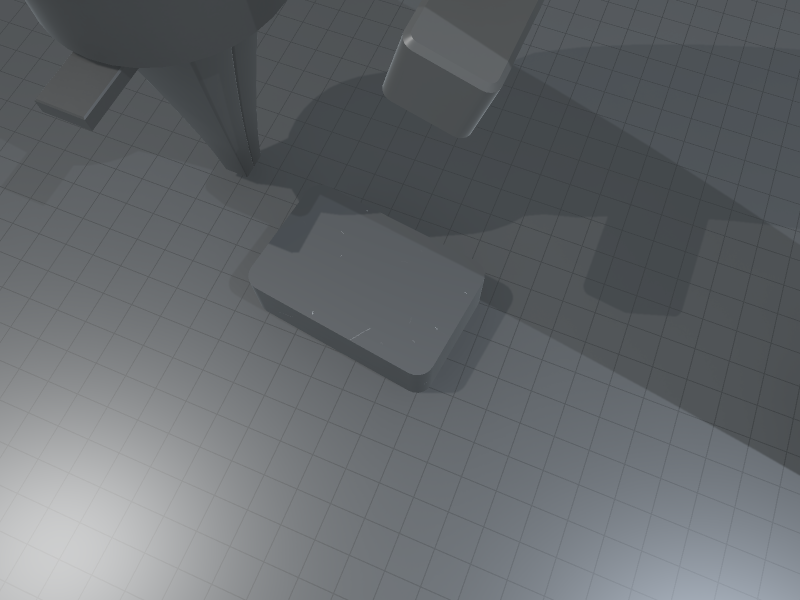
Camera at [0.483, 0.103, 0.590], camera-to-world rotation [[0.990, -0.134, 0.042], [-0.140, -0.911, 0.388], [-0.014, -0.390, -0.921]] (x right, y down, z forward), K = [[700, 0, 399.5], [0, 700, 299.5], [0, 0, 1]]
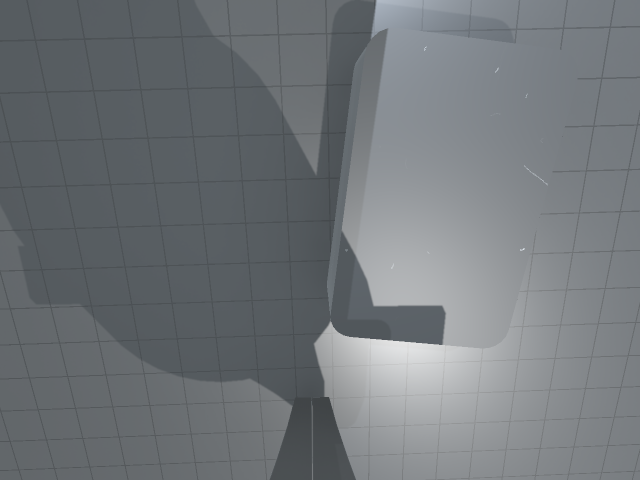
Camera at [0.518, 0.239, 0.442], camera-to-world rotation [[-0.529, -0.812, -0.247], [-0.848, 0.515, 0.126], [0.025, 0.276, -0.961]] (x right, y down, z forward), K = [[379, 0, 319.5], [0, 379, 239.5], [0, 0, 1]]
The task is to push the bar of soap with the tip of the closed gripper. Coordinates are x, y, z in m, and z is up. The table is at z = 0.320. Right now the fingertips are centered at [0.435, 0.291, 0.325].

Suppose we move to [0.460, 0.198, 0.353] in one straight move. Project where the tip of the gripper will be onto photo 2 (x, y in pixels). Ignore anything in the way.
[574, 247]

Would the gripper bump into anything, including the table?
Yes

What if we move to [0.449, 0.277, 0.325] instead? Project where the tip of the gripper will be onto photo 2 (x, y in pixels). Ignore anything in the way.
[324, 363]
